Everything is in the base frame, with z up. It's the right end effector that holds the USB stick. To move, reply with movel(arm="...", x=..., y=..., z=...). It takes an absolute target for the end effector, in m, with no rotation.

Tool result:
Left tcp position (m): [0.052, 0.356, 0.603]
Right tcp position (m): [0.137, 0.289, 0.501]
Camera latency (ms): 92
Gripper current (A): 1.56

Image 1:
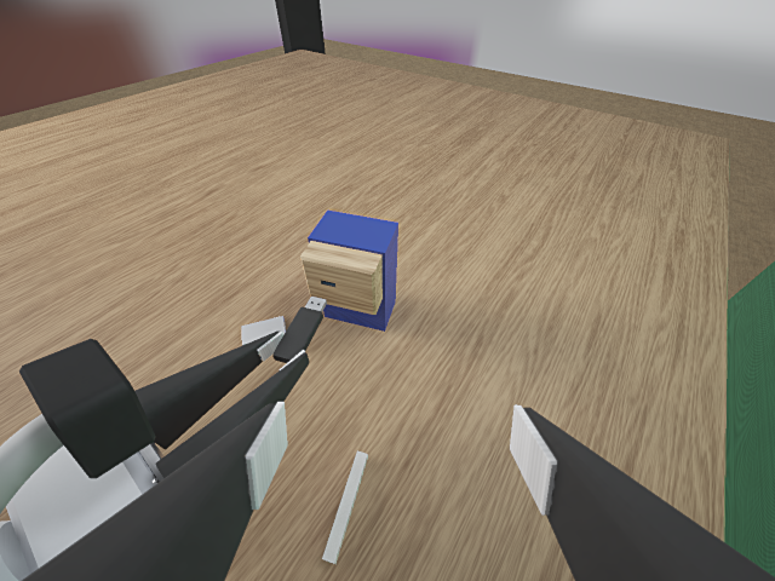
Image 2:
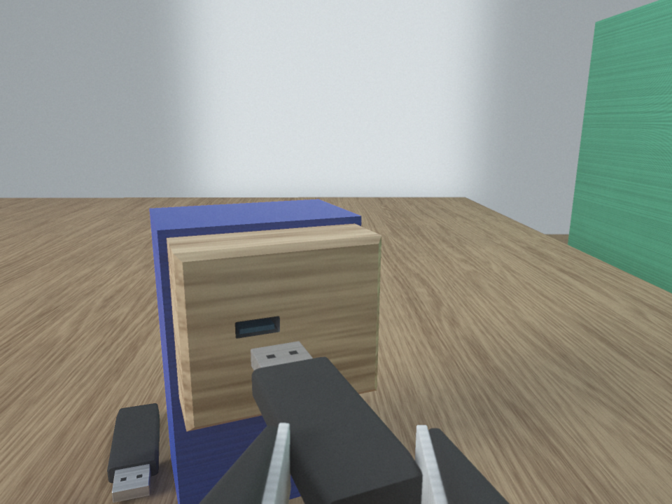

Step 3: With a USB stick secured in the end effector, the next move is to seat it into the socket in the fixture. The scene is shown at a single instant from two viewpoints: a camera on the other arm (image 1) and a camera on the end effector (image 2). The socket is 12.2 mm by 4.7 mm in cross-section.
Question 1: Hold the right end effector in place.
movel(arm="right", x=0.137, y=0.289, z=0.501)
